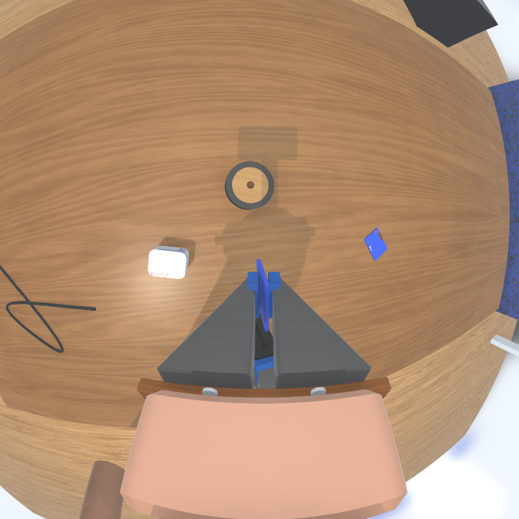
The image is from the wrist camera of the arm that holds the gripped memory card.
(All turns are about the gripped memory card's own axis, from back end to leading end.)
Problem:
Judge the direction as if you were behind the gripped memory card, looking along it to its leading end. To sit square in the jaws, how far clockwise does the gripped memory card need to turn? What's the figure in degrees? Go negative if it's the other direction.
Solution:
10.7
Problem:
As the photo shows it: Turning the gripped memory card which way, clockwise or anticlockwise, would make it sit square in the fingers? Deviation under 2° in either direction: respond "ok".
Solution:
Clockwise
